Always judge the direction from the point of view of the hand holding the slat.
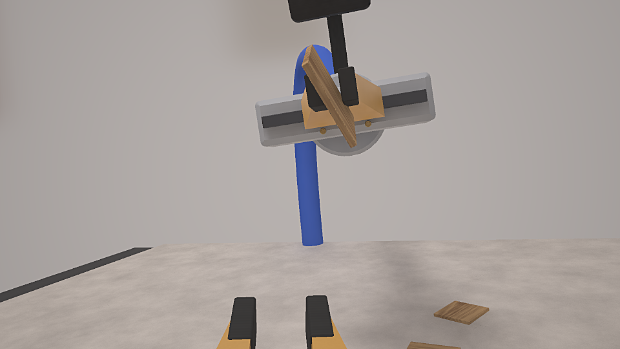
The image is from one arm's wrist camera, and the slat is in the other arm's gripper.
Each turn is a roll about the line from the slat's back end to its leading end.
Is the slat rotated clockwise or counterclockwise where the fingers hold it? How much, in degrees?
20° clockwise
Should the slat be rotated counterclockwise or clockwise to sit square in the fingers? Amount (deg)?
20° counterclockwise
